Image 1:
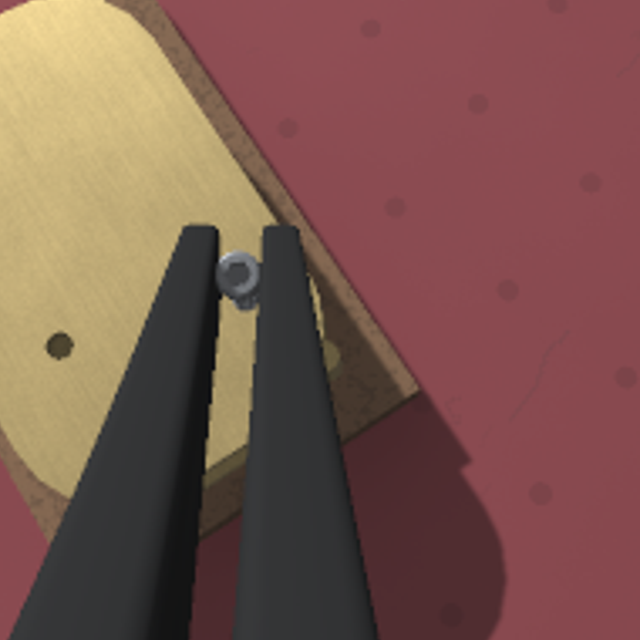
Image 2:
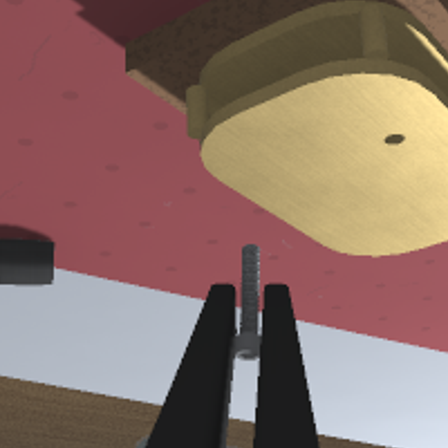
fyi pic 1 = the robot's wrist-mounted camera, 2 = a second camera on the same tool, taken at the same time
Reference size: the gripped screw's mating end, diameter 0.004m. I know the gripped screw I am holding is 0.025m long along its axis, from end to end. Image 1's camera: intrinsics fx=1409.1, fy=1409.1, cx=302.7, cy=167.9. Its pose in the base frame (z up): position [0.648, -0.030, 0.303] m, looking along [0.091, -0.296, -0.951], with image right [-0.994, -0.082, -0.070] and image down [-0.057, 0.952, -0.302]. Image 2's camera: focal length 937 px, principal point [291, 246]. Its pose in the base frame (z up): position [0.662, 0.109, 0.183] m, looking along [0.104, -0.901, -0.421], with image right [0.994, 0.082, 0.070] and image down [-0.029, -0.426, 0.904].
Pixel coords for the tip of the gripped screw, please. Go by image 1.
[245, 299]

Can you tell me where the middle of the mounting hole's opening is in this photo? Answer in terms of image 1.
[59, 345]

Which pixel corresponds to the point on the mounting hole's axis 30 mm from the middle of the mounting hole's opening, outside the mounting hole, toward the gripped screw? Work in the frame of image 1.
[11, 308]

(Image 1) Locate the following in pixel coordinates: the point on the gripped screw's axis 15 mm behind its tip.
[241, 284]

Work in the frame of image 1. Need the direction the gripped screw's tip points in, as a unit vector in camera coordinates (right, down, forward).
[0.00, 0.23, 0.97]

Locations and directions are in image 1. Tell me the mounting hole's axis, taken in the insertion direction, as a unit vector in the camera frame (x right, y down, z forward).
[0.07, 0.30, 0.95]

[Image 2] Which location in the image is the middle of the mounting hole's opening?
[394, 139]

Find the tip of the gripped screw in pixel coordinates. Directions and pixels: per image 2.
[251, 248]

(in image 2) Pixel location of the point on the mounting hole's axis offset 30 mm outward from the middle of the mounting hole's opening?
[411, 261]

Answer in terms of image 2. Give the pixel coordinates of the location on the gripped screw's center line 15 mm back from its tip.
[249, 311]

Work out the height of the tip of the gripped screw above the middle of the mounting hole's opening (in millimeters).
23.6

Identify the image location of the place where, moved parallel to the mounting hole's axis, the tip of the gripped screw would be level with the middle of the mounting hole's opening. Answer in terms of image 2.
[245, 153]

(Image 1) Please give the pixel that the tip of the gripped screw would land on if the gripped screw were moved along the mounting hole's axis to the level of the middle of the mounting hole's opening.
[261, 329]

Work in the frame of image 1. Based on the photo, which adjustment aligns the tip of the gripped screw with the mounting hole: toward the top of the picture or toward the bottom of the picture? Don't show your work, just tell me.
Down

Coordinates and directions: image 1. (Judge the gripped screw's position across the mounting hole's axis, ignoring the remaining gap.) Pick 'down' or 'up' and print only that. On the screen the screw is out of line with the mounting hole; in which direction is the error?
up

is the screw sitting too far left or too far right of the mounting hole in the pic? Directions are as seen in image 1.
too far right

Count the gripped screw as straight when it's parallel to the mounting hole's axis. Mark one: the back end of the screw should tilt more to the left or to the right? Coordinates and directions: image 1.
left
